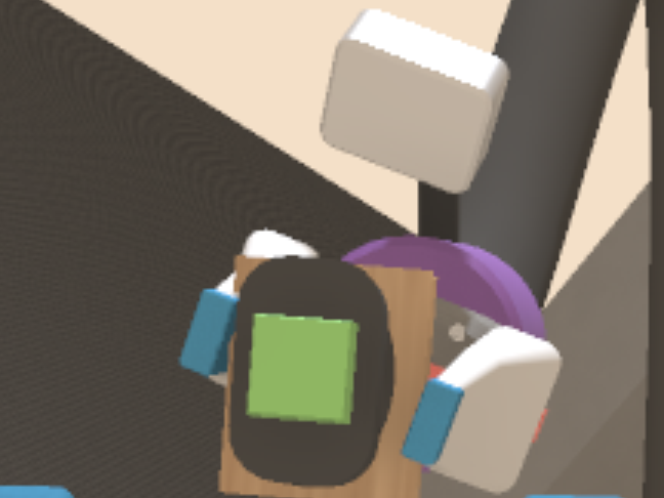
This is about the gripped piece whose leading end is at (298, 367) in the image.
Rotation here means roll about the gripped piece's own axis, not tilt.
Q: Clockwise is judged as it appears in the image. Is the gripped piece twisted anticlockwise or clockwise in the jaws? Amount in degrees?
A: 17° anticlockwise
